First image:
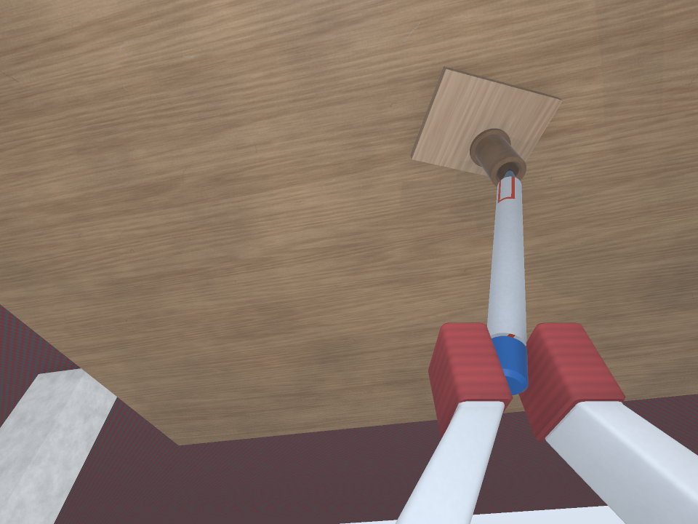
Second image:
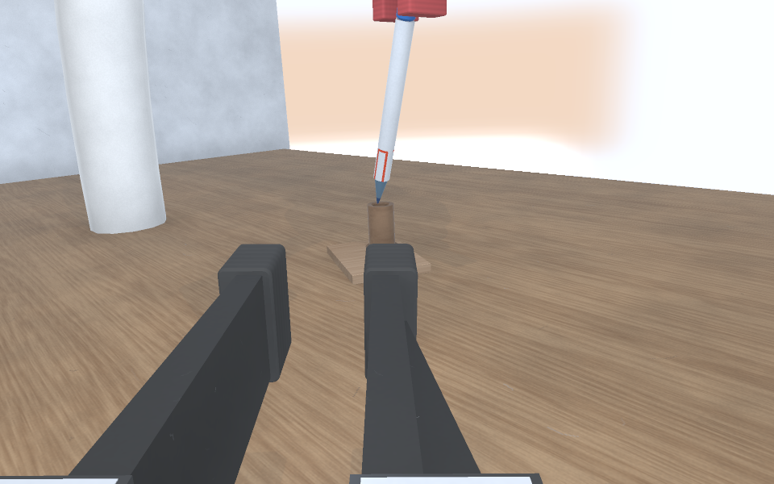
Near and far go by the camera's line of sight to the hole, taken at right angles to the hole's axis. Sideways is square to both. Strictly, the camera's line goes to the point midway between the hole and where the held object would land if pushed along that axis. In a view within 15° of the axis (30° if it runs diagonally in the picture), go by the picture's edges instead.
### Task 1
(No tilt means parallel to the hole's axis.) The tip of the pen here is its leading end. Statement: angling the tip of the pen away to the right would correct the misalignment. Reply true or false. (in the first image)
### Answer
false
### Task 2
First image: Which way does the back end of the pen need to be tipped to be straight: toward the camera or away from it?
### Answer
The back end needs to be tipped away from the camera.
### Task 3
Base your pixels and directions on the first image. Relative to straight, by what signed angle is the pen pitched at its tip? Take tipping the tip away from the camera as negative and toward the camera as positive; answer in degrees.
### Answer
-15.8°
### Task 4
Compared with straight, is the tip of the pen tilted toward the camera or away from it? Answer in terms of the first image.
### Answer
The tip is tilted 15.8° away from the camera.
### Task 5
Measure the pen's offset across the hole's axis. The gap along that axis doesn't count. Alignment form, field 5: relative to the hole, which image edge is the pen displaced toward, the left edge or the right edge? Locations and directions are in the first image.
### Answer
Right edge
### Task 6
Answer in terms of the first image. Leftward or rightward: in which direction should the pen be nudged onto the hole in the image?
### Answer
Leftward
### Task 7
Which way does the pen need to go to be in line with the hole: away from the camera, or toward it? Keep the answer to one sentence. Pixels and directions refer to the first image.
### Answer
It needs to go away from the camera.
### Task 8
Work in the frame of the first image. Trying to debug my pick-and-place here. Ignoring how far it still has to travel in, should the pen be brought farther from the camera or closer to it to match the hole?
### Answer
Farther
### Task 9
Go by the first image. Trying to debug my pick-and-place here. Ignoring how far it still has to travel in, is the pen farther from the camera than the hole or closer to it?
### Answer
Closer
